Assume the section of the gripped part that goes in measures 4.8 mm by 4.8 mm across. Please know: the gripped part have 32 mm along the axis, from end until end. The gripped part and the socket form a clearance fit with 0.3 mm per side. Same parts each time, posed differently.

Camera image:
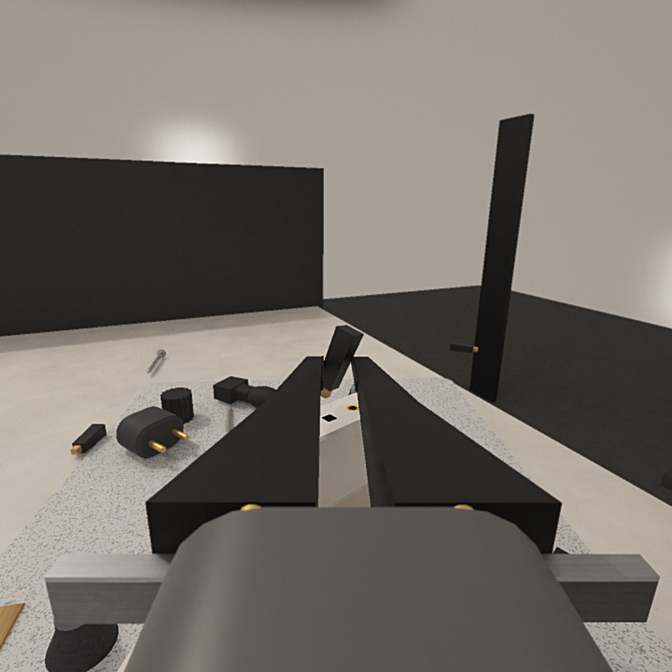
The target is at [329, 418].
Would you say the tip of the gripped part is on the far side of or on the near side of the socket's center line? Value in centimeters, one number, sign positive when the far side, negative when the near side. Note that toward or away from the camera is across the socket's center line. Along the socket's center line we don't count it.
-0.41
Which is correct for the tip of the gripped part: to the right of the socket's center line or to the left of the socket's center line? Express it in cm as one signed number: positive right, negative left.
-0.27
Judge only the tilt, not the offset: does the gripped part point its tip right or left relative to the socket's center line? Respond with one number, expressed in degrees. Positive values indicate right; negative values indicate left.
-21
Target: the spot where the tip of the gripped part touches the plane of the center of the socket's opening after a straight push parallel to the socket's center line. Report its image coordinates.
[323, 422]
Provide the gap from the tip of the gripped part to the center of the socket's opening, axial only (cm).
1.34

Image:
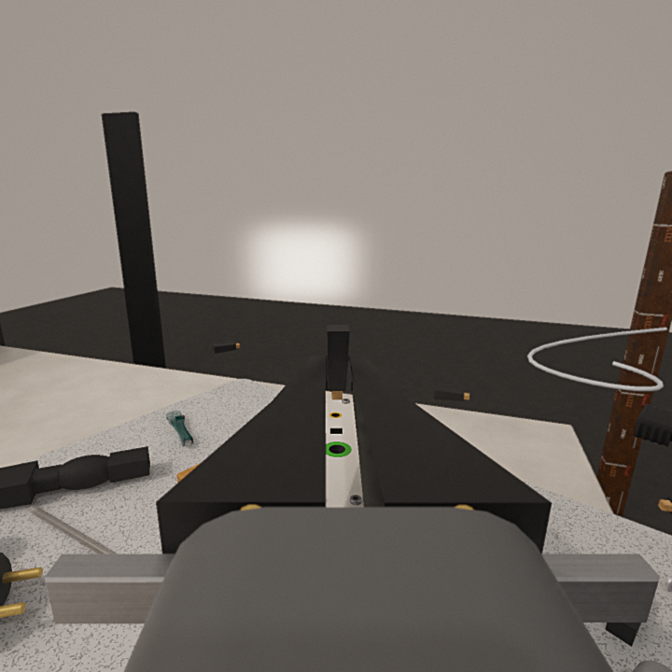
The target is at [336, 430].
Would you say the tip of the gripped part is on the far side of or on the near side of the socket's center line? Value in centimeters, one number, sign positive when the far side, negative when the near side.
0.00
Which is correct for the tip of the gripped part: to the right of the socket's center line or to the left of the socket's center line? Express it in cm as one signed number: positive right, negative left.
0.00
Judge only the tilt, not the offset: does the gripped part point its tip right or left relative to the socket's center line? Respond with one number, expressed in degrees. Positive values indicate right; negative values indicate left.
0
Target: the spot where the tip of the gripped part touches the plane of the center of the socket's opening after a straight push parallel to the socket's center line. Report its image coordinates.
[336, 430]
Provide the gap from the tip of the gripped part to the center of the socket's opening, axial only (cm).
1.67

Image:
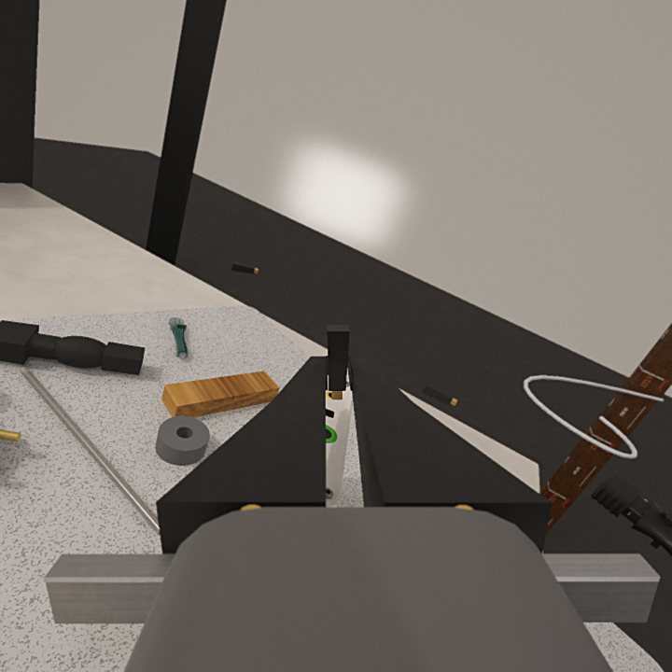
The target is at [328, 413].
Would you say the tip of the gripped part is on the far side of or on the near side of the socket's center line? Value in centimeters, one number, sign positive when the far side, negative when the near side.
-0.42
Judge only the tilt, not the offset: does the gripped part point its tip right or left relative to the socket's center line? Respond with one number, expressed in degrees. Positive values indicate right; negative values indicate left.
+20
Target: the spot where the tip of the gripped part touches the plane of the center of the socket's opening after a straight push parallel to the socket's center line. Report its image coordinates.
[327, 418]
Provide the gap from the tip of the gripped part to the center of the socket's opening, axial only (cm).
1.23

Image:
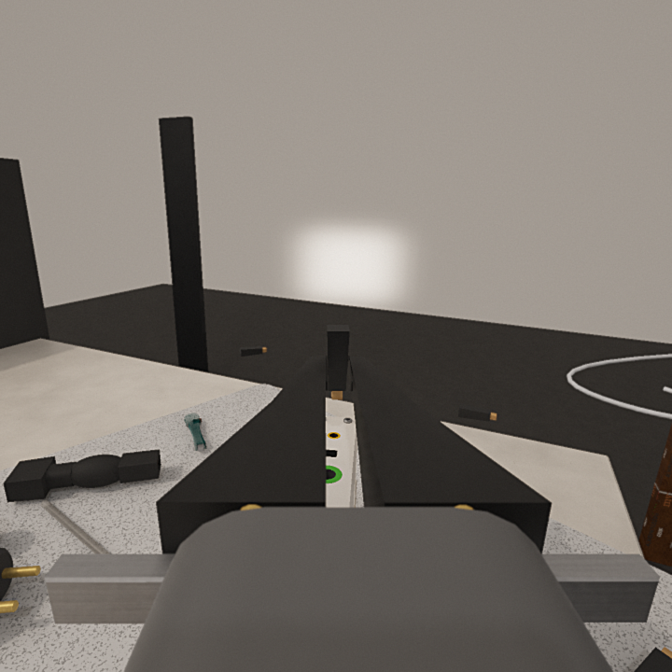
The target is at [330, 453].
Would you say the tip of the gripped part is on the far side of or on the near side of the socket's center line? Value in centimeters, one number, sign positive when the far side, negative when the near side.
+1.08
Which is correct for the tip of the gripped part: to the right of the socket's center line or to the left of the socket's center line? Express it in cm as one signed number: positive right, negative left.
+0.20
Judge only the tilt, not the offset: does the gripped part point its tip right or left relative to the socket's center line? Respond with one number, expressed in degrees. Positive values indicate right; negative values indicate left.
+1
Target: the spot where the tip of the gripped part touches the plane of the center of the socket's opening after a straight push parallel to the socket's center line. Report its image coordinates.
[335, 440]
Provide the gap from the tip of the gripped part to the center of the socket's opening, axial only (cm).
2.16

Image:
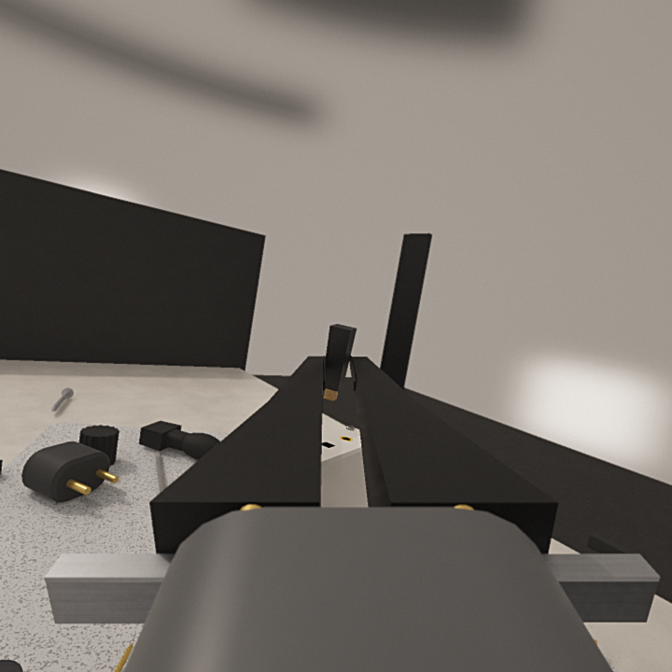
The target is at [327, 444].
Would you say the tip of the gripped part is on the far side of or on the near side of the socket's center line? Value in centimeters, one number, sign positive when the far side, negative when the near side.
+0.22
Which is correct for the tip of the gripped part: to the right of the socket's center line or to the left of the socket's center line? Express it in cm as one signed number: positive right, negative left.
-0.22
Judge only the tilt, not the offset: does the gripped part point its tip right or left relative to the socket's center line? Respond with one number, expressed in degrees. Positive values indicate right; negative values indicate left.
-1
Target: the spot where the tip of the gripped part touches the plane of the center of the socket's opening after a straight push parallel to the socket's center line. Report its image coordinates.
[322, 442]
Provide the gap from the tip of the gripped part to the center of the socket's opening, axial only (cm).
2.02

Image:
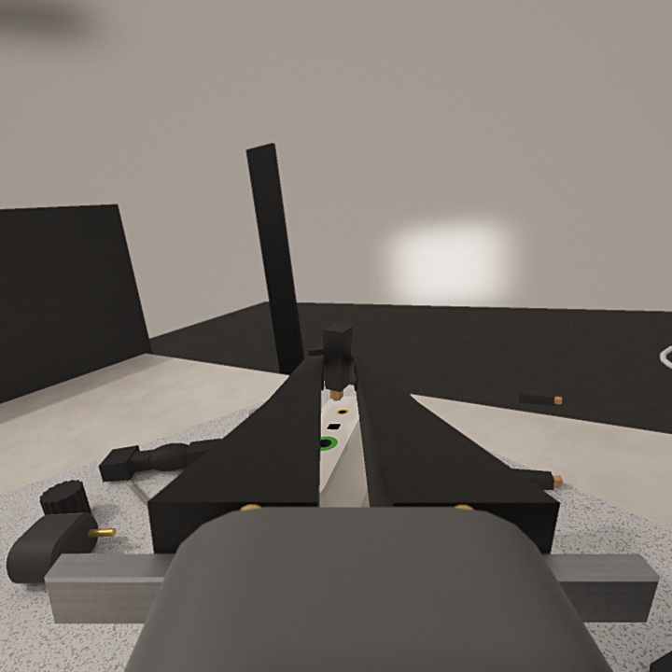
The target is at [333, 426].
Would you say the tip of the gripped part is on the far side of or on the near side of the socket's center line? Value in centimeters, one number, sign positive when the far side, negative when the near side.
-0.53
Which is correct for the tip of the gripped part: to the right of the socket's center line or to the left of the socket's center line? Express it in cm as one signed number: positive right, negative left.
+0.29
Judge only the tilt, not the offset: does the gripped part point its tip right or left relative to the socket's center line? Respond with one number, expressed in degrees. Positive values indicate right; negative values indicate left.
-7
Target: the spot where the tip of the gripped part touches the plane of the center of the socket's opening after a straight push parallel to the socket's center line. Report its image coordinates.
[340, 431]
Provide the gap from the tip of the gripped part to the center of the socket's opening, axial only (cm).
1.67
